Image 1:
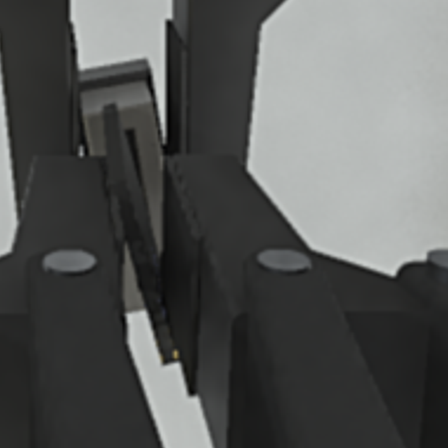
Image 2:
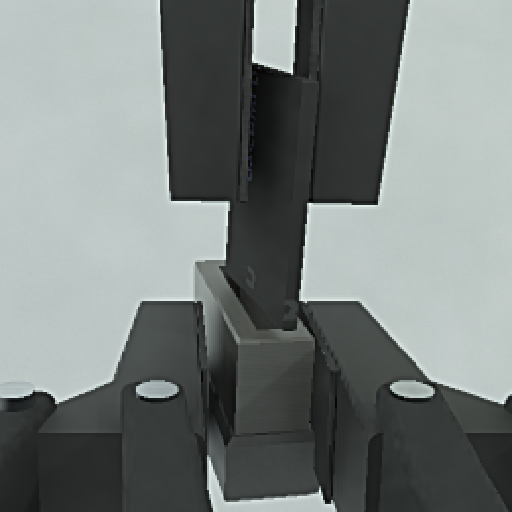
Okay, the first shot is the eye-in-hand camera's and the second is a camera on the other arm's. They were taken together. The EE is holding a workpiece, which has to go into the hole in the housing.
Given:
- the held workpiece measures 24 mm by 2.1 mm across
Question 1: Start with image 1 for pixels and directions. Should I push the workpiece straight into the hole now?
No. Twist the workpiece 6 degrees clockwise, as seen from its back end. Move the workpiece 0.0056 m further from the camera. Then guide it straight in.
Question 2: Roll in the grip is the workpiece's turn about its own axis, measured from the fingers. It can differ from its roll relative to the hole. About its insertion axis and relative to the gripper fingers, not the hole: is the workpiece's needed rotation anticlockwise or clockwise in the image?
clockwise
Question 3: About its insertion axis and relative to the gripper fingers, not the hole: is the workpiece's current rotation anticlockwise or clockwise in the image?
anticlockwise
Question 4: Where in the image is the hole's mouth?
[136, 211]
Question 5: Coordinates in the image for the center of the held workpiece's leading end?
[130, 179]
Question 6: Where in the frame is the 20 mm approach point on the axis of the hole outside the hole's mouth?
[149, 266]
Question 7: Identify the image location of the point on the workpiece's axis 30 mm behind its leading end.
[143, 267]
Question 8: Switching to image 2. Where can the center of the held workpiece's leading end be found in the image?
[257, 298]
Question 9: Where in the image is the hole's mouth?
[248, 294]
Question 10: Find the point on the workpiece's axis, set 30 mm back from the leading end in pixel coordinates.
[273, 85]
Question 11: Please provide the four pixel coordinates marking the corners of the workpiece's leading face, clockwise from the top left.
[225, 271], [238, 271], [297, 330], [282, 331]
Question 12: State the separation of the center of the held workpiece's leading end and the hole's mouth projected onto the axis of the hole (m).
0.0015 m
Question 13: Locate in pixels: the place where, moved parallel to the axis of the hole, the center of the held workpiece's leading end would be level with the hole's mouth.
[257, 308]
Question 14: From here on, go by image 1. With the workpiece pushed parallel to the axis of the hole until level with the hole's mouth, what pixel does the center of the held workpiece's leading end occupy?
[130, 176]
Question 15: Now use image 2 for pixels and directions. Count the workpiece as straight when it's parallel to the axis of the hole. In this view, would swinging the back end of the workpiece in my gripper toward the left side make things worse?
No
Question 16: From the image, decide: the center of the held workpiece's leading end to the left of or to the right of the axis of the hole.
right
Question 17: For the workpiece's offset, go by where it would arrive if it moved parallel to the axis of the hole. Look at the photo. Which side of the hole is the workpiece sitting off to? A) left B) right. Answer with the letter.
B
